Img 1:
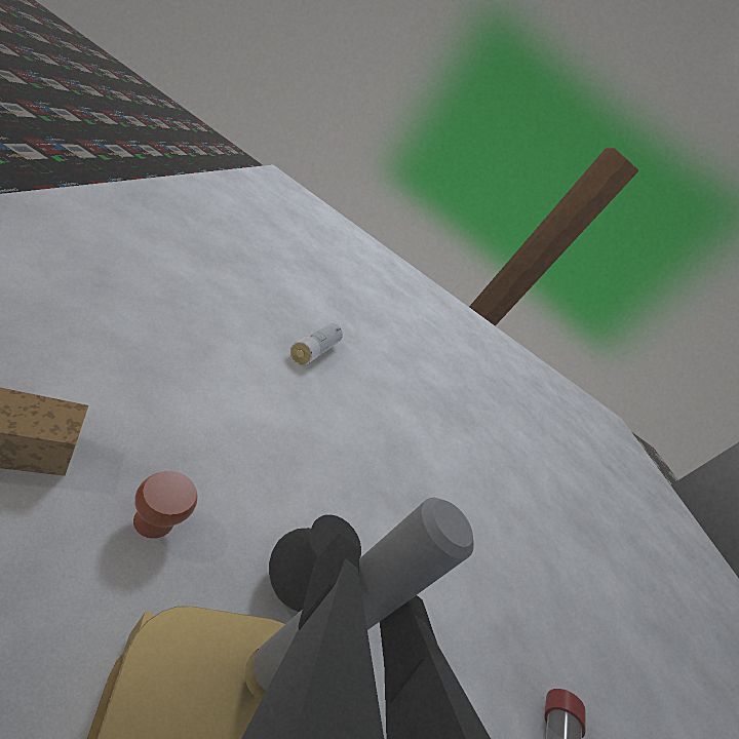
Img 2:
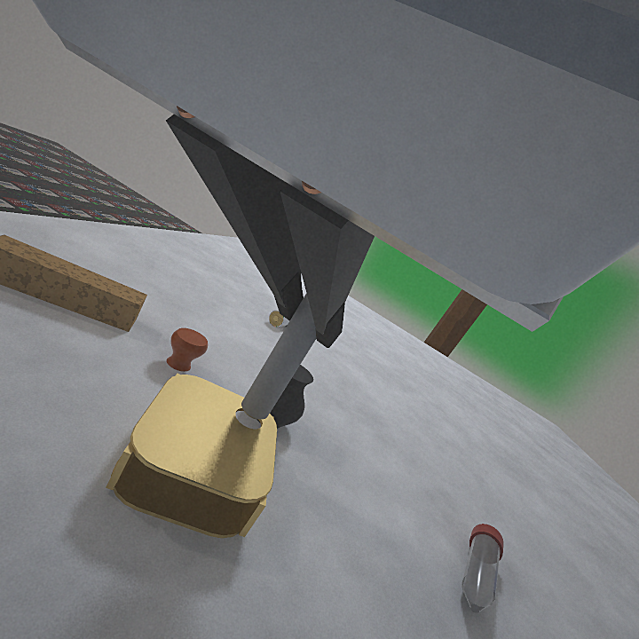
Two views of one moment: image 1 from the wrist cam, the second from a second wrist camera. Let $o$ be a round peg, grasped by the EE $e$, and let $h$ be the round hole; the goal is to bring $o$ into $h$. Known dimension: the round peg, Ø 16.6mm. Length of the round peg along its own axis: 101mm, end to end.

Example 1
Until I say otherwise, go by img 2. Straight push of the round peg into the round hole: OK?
Yes. It's lined up and straight, so slide it straight in.
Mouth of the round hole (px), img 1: (266, 672)
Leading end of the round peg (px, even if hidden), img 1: (272, 667)
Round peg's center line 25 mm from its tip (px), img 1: (306, 640)
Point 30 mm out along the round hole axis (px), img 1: (305, 640)
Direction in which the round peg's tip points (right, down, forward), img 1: [-0.56, 0.69, 0.47]
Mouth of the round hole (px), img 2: (249, 418)
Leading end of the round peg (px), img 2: (253, 411)
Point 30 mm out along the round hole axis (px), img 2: (274, 376)
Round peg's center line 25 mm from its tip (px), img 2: (274, 376)
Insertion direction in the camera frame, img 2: [-0.51, 0.82, 0.26]
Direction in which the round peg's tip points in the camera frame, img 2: [-0.51, 0.82, 0.26]
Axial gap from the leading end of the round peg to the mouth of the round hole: 5.1 mm
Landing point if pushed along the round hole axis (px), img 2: (249, 418)
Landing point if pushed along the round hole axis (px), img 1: (266, 672)
